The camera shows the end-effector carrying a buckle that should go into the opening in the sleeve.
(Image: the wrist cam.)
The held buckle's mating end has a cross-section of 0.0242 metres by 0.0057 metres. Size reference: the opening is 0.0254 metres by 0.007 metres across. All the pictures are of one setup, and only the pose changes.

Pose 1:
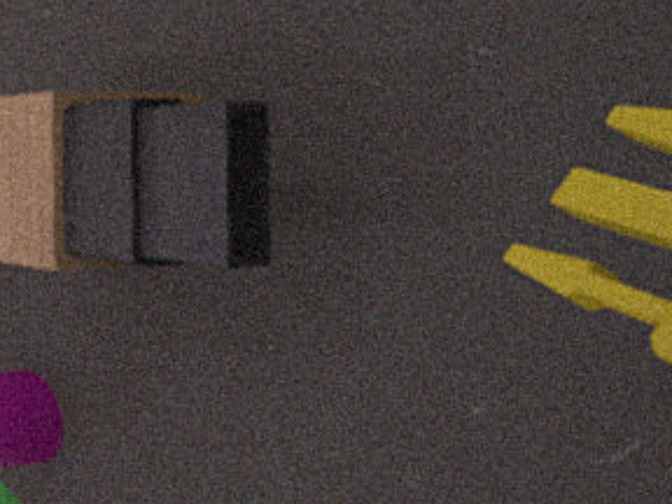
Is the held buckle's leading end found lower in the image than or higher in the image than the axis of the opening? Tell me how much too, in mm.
0.0 mm

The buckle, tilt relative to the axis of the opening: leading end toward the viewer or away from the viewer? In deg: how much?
away, 13°

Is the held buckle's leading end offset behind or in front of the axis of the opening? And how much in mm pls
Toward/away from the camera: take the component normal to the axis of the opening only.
in front, 0.6 mm

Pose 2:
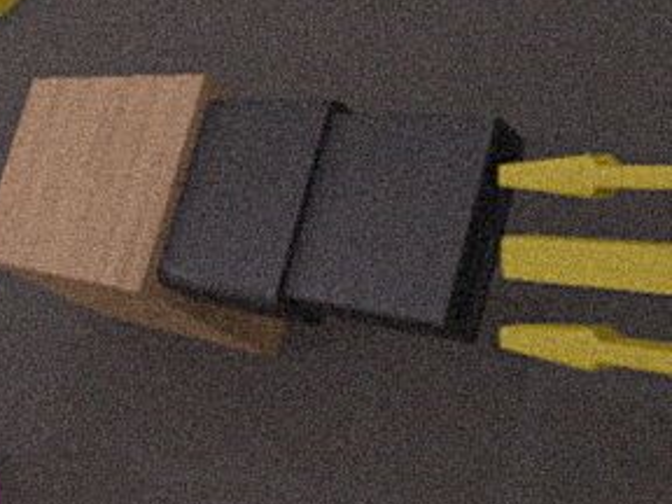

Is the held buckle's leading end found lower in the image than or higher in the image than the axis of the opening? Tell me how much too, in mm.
lower, 2.7 mm

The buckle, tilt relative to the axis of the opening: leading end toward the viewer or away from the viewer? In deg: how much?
away, 4°

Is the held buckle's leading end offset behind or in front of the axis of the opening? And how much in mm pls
in front, 4.3 mm

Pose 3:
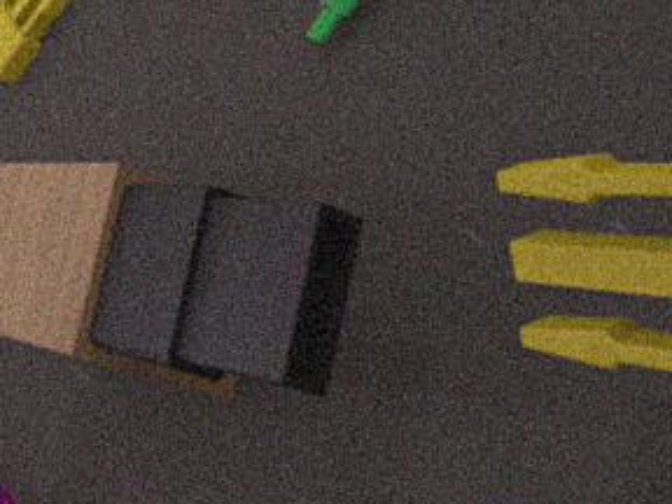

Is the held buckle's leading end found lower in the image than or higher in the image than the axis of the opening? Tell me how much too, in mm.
higher, 9.3 mm

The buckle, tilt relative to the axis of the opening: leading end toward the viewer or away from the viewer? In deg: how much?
0°

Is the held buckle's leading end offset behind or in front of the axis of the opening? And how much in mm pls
in front, 3.3 mm

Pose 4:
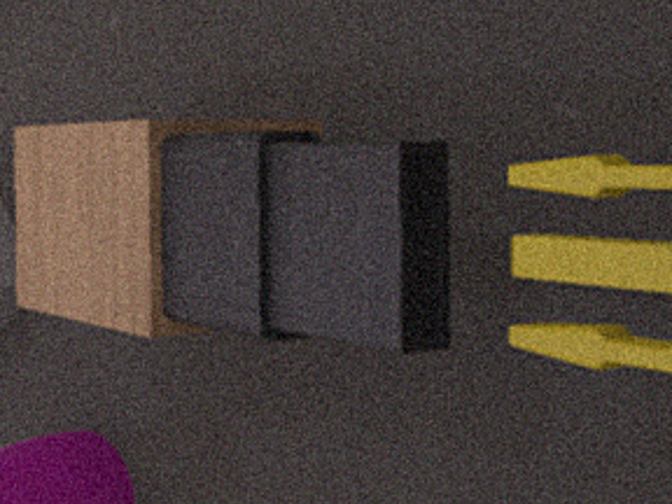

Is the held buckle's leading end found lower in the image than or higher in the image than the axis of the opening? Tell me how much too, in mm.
0.0 mm

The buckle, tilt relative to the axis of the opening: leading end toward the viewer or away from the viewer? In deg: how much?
0°

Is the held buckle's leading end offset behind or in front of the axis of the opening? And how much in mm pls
0.0 mm

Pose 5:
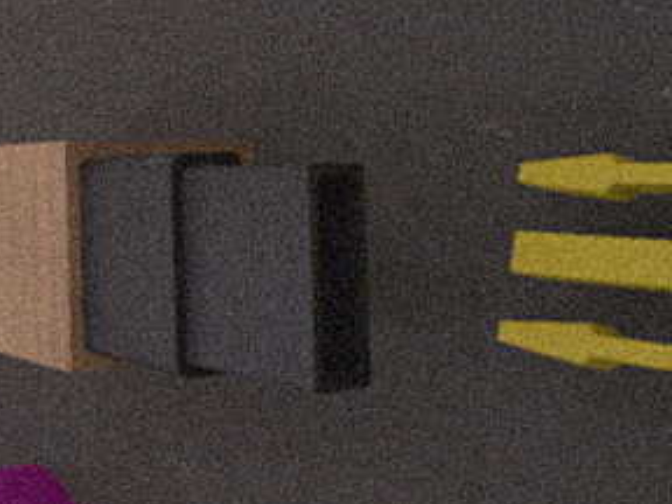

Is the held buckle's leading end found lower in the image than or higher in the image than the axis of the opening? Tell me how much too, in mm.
higher, 4.5 mm

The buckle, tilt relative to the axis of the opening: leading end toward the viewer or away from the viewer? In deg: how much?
0°

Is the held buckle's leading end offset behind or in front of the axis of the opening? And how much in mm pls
behind, 18.5 mm

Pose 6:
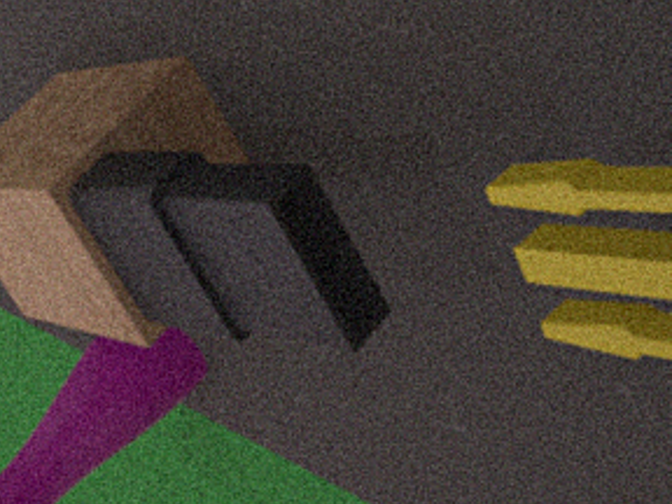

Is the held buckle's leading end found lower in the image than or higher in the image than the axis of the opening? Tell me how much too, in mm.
higher, 3.3 mm

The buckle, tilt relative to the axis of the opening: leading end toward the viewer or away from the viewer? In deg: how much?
away, 2°

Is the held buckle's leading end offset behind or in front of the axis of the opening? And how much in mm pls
behind, 3.7 mm

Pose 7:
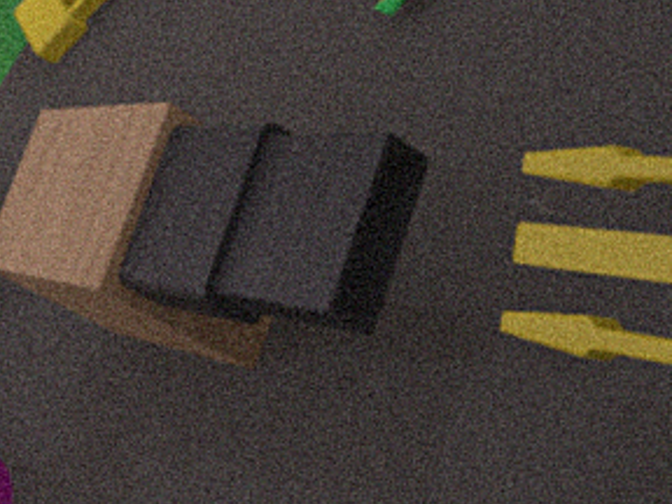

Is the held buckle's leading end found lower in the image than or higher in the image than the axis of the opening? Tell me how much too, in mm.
higher, 0.3 mm

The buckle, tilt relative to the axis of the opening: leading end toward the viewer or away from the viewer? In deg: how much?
away, 1°

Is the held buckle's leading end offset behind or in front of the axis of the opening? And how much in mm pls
in front, 3.2 mm

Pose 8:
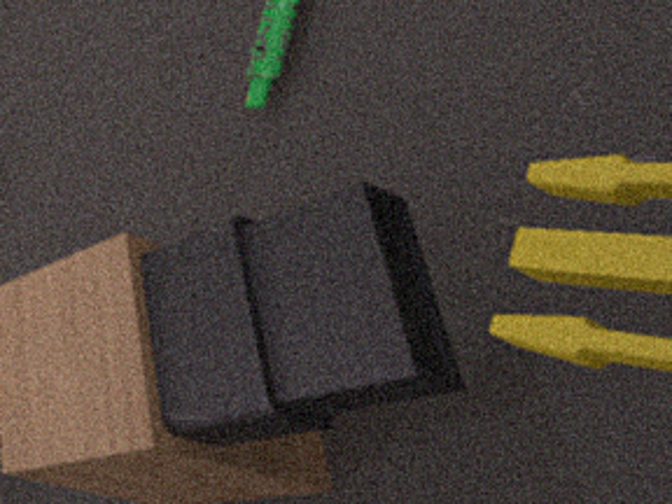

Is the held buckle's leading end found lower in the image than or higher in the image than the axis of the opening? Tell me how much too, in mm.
lower, 0.5 mm

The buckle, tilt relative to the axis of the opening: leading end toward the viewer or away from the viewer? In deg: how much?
away, 10°

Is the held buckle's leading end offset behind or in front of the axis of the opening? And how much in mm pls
in front, 2.0 mm
